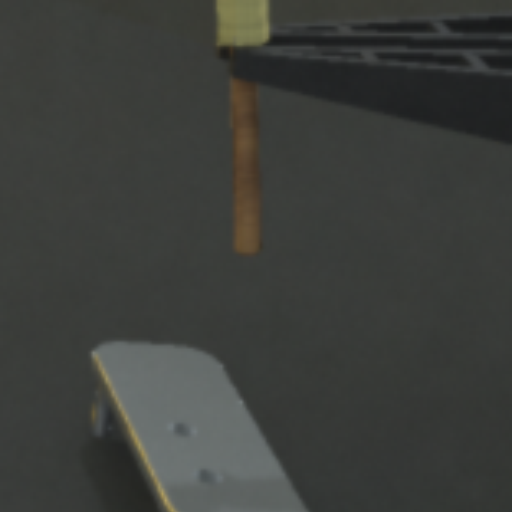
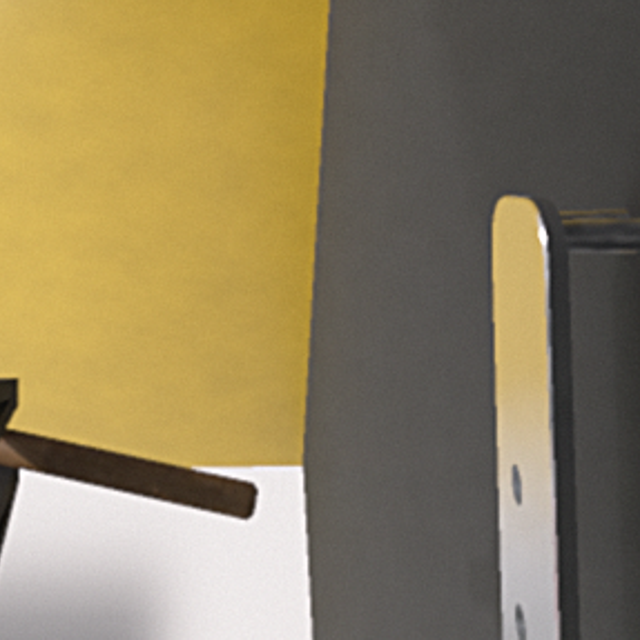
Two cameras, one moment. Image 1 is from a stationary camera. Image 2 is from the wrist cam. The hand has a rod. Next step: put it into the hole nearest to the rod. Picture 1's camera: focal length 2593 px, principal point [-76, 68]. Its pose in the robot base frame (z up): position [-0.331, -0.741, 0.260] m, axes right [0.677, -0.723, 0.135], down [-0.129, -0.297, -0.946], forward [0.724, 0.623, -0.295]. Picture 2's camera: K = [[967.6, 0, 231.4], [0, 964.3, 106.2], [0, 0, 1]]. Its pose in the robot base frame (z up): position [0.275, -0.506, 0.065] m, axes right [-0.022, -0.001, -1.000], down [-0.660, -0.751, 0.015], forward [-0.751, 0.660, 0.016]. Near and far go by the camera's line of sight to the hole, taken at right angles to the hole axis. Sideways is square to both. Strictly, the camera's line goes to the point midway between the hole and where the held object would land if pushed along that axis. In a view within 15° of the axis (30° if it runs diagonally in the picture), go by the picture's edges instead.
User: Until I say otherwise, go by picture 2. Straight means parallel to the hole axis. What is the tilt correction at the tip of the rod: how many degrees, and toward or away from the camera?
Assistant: 5° away from the camera

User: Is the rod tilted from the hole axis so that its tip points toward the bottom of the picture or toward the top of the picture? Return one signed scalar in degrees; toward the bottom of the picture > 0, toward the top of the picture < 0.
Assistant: 12

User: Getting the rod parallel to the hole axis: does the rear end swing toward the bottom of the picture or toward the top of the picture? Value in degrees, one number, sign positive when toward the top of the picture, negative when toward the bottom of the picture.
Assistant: -12

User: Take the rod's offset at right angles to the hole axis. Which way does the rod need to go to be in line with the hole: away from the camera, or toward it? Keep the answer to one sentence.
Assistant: It needs to go away from the camera.

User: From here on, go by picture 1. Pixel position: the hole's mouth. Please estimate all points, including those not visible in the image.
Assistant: [182, 429]

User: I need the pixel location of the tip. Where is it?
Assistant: [248, 253]

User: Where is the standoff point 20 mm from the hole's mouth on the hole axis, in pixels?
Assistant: [197, 347]

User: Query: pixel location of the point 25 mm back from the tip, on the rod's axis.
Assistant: [245, 140]

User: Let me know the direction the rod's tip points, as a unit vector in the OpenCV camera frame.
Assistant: [0.04, 0.99, 0.16]

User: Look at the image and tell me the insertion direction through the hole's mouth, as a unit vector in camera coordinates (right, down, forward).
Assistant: [-0.13, 0.95, 0.29]

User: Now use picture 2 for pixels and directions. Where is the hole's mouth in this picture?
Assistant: [516, 484]

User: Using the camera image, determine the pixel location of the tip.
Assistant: [255, 502]

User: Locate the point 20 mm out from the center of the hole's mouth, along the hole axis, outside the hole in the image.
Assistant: [394, 485]

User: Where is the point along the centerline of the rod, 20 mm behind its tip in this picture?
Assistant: [133, 475]

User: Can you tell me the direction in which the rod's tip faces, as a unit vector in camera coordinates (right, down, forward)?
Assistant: [0.97, 0.15, -0.18]

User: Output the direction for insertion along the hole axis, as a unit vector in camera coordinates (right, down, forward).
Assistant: [1.00, -0.02, -0.02]

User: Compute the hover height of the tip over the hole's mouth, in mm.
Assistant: 42.8

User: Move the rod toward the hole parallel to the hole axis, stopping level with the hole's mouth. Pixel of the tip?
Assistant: [530, 500]

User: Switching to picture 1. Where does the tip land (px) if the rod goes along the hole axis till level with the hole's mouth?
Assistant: [215, 431]

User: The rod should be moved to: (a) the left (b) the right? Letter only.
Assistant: a

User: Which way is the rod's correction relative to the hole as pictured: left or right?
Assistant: Left
